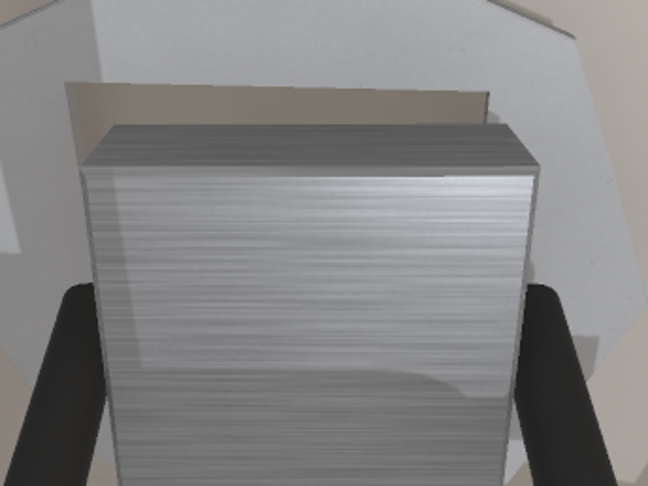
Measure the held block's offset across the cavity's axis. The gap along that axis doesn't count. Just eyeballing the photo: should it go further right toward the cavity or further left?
It should go further left.
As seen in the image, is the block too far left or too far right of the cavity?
Too far right
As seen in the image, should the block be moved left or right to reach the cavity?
Left
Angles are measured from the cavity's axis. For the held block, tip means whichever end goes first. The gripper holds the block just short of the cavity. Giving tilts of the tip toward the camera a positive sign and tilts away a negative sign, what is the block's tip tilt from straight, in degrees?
-7°
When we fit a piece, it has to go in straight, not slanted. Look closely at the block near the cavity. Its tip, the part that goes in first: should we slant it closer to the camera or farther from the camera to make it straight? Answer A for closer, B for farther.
A
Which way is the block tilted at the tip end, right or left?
Left
